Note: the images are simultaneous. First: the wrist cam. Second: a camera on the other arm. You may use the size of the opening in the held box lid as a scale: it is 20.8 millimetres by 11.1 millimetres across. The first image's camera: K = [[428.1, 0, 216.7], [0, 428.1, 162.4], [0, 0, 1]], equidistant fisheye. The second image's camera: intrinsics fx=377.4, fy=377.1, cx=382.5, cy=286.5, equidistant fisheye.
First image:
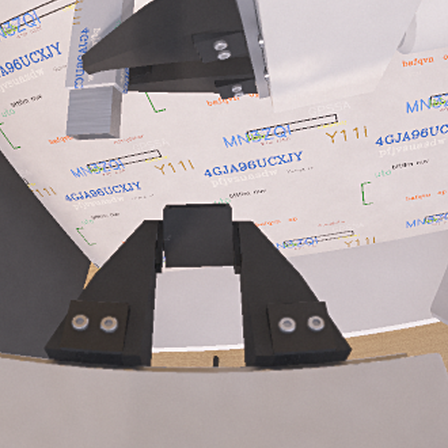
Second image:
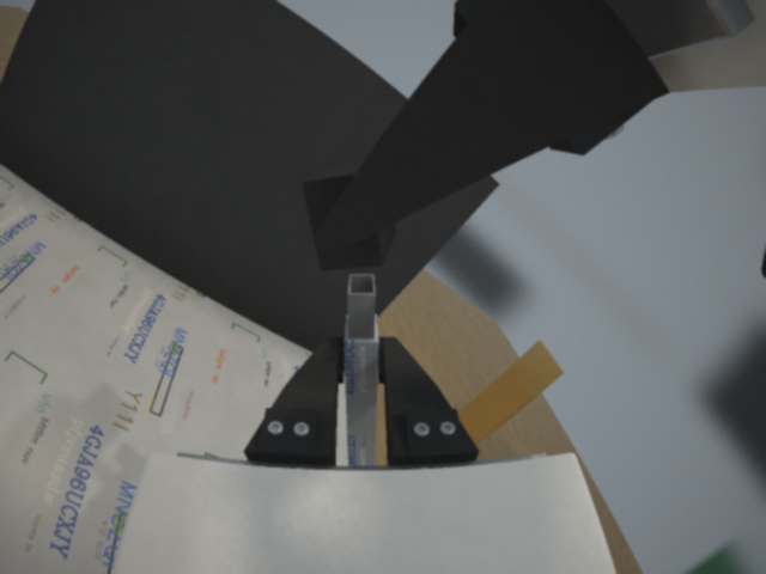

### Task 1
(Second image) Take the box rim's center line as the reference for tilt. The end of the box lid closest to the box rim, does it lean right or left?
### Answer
It leans right.
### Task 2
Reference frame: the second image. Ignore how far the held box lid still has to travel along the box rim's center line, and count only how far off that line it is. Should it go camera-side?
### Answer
No.
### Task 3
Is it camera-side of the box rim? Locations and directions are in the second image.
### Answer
Yes.
